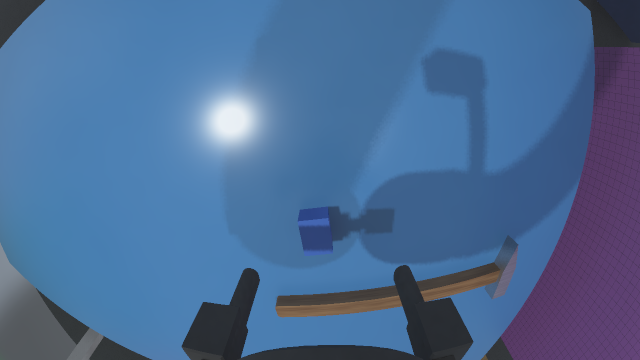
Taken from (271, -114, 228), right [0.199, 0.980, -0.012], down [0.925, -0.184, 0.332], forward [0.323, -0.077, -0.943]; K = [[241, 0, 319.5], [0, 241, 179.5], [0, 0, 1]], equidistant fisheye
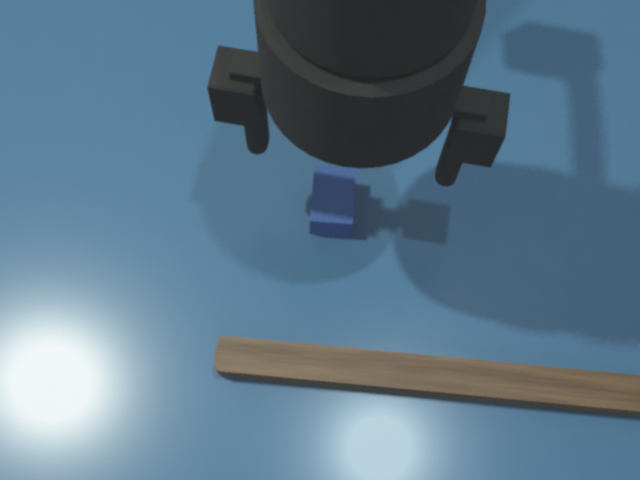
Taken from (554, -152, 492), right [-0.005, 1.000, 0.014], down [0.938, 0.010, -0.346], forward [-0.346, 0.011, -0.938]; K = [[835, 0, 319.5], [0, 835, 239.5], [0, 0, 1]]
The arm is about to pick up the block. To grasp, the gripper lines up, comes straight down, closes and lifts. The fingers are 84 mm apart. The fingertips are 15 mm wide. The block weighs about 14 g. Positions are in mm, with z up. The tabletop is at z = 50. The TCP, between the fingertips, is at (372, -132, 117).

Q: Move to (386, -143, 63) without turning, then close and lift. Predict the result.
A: It's held firmly, and lifts cleanly.

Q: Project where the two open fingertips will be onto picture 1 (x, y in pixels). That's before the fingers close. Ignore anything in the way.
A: (266, 248) and (365, 247)

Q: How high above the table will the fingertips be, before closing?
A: 13 mm
